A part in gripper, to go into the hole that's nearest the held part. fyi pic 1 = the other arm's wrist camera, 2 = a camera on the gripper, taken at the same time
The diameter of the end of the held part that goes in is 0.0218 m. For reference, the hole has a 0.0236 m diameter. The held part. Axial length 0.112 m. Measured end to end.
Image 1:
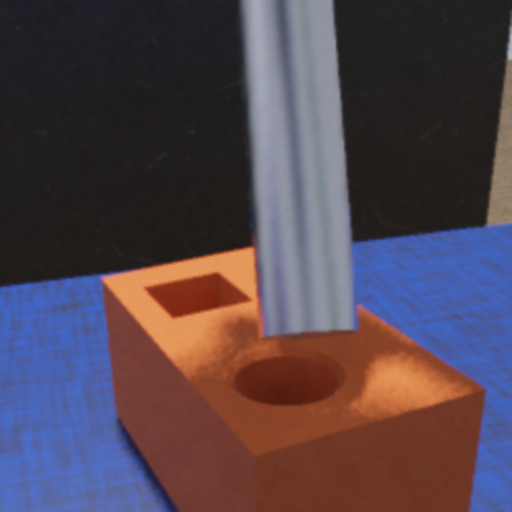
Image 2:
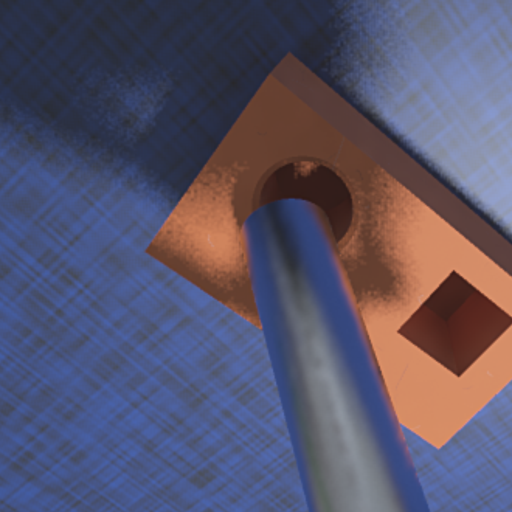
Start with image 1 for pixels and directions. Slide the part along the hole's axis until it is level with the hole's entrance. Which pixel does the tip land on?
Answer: (308, 372)

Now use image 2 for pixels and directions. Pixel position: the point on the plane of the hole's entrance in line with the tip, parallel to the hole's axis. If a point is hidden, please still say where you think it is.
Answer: (289, 220)

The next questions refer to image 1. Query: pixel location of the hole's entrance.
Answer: (285, 374)

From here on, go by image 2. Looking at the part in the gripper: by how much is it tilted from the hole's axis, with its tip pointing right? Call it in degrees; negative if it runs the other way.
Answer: -23

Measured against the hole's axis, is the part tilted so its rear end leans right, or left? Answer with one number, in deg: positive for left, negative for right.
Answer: -23

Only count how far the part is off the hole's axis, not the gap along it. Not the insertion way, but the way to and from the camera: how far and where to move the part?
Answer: 4.0 mm closer to the camera

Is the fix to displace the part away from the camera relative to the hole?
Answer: No

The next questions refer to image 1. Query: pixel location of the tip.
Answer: (308, 335)

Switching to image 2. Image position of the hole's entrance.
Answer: (306, 210)

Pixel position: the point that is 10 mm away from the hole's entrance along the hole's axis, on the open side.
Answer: (303, 223)

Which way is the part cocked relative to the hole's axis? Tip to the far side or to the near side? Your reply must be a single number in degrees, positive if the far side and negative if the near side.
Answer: -22

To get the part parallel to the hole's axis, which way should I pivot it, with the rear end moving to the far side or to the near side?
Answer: near side

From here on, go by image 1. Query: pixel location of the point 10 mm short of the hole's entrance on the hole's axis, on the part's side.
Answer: (285, 335)

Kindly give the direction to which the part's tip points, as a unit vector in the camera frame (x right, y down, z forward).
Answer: [0.07, 1.00, -0.07]

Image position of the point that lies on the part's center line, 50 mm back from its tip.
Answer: (291, 114)

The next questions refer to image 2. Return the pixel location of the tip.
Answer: (285, 233)
